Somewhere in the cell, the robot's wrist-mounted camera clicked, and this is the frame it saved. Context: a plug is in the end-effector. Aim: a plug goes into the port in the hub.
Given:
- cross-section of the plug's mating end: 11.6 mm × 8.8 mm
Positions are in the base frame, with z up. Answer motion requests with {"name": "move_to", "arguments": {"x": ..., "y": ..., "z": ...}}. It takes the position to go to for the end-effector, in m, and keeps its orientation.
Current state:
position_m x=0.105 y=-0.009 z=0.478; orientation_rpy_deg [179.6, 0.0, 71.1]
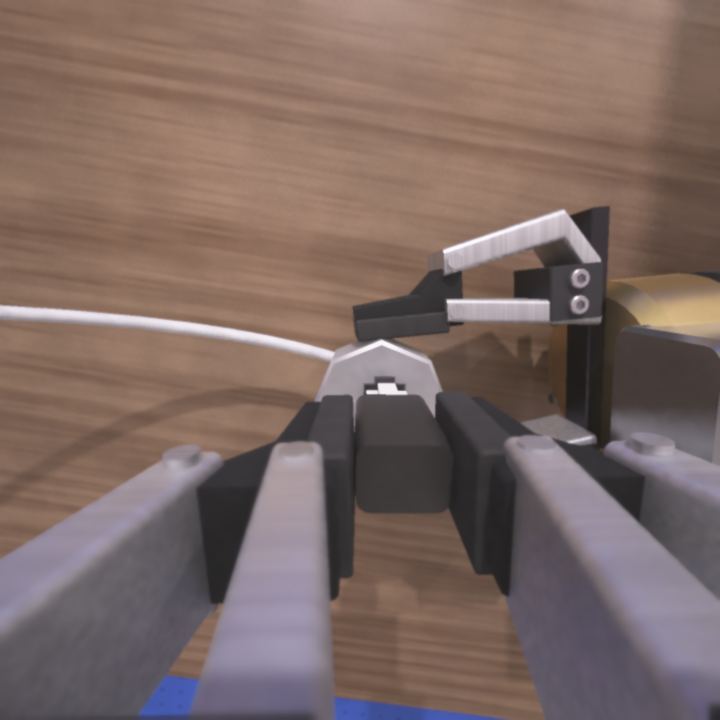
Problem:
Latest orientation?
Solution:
[179.6, 0.0, 71.1]
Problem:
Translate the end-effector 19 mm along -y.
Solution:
{"name": "move_to", "arguments": {"x": 0.105, "y": -0.028, "z": 0.478}}
